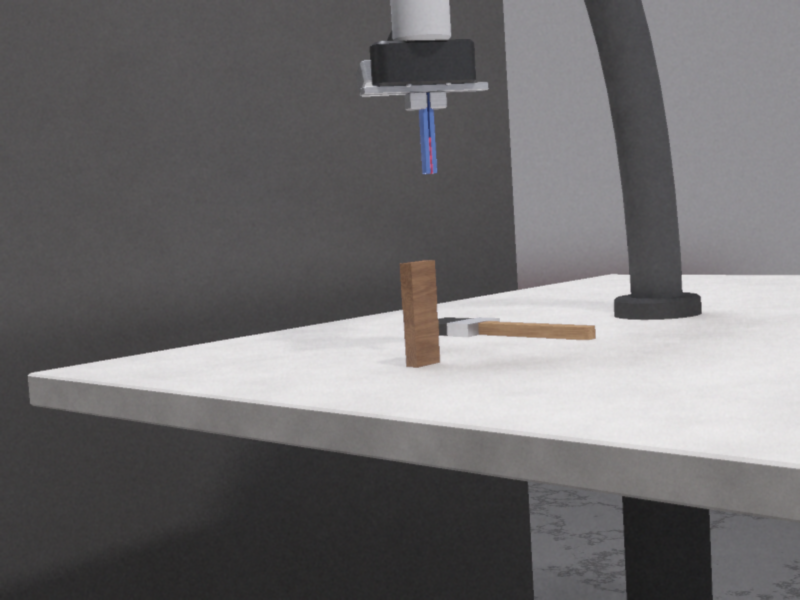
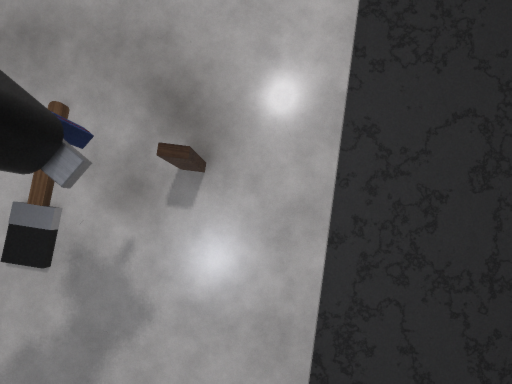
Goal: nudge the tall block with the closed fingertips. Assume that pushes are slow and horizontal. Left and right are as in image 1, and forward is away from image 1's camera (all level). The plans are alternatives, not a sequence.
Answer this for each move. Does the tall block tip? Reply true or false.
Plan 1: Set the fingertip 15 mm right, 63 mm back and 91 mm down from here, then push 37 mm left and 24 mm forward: true
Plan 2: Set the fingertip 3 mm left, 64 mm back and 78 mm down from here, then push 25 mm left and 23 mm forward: true
